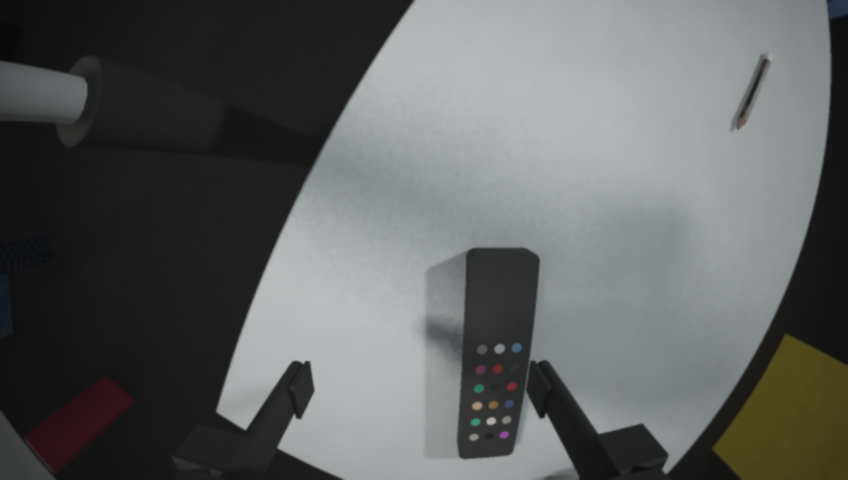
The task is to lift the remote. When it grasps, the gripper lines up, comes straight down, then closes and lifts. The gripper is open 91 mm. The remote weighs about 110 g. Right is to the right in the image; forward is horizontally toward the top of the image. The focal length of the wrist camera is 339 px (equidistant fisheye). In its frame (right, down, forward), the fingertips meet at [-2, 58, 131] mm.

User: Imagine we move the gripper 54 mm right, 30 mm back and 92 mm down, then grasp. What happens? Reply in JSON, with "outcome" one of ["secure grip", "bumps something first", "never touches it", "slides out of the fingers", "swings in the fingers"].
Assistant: {"outcome": "secure grip"}

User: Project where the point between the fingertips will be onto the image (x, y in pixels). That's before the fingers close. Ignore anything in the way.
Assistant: [497, 342]

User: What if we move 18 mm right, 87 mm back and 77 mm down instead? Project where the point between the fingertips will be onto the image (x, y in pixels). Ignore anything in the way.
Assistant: [444, 420]

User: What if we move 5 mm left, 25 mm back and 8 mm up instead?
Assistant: [409, 437]

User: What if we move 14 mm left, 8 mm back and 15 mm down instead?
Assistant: [390, 376]

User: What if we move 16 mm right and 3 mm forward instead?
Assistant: [459, 373]
